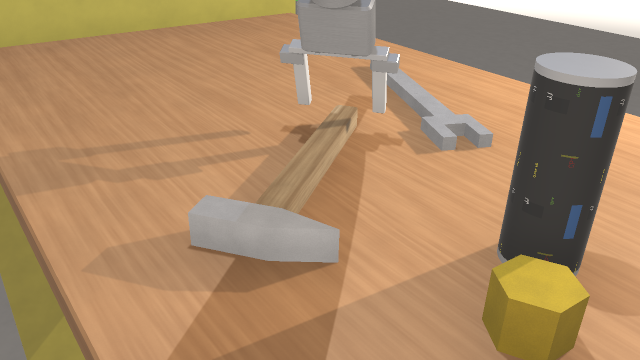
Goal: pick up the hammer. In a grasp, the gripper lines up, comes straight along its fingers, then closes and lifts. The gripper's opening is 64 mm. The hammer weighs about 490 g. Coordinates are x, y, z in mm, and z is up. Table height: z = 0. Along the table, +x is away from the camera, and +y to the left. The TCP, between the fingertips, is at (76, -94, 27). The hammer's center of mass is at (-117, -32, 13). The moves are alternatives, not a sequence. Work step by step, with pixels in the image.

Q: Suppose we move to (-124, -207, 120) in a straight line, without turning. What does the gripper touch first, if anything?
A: Path of the gripper's tip: (341, 106) to (543, 78)
Height above the table: 27 mm to 120 mm
After 205 mm, a finger hits the can at (572, 52).
Answer: The can

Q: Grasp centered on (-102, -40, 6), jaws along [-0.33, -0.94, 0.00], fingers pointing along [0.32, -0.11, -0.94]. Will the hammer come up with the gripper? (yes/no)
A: Open fingertips: (235, 207) and (315, 223)
Their height above the table: 6 mm
Way in: clear.
The fingers overlap it by 16 mm from their tips.
Width at the pads: 23 mm
Once gripped, the pads press on it head-on.
Weight: about 490 g
Center of mass: (262, 218)
The pads can hold that.
Answer: yes

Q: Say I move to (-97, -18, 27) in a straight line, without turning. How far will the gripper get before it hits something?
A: Path of the gripper's tip: (341, 106) to (244, 186)
Height above the table: 27 mm to 27 mm
Nothing is in the way.
Answer: All the way

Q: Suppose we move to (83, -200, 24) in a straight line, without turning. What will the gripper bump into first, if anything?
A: Path of the gripper's tip: (341, 106) to (444, 108)
Height above the table: 27 mm to 24 mm
Nothing is in the way.
Answer: Nothing

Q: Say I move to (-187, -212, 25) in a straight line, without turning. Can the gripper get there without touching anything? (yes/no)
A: Path of the gripper's tip: (341, 106) to (557, 269)
Height above the table: 27 mm to 25 mm
After 169 mm, a finger hits the can at (532, 132).
Answer: no
